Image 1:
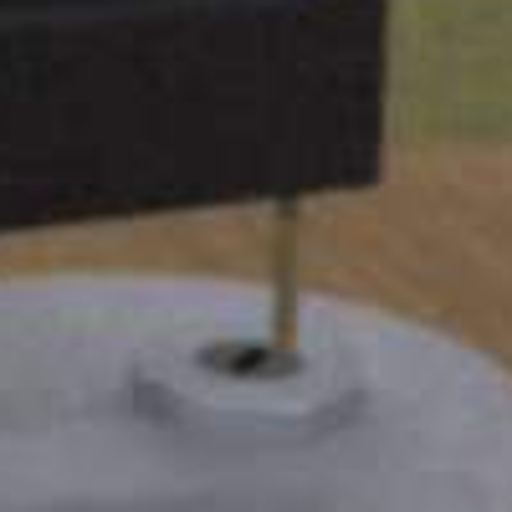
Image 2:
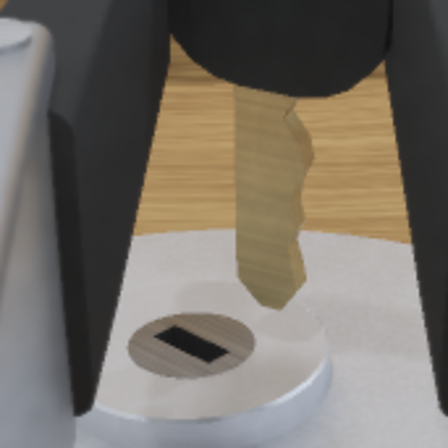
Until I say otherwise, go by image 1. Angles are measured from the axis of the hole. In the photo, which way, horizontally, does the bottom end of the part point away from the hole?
Right
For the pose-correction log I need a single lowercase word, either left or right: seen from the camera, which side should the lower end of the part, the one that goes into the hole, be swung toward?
left
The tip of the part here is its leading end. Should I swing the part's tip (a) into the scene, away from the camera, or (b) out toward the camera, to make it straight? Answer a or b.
b
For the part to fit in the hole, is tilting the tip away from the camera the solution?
No
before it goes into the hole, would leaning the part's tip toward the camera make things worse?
no
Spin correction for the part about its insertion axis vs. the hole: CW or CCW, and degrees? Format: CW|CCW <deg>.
CW 17
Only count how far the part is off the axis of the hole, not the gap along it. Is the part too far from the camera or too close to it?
Too close to the camera, by 8.5 mm.
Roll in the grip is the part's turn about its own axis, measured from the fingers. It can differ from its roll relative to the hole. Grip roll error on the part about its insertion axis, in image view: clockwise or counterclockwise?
clockwise
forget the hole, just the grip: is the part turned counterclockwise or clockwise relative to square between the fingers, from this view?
clockwise
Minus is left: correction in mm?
-4.0 mm
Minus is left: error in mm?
4.0 mm
